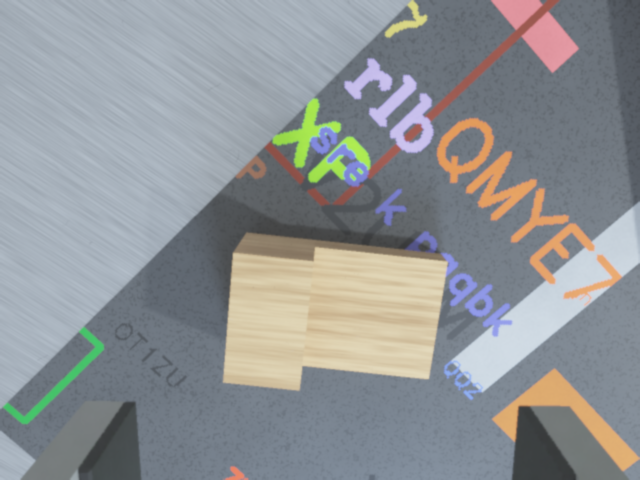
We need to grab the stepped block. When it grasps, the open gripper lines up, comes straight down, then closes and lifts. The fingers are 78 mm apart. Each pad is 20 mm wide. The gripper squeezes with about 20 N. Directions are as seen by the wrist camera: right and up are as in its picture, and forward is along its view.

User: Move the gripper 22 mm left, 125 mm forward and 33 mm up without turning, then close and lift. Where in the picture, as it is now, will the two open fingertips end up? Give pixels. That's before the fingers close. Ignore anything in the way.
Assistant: (179, 262) and (362, 263)

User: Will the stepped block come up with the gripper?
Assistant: Yes

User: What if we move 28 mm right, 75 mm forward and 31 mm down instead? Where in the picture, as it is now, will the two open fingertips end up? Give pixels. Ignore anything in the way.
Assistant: (289, 458) and (521, 461)
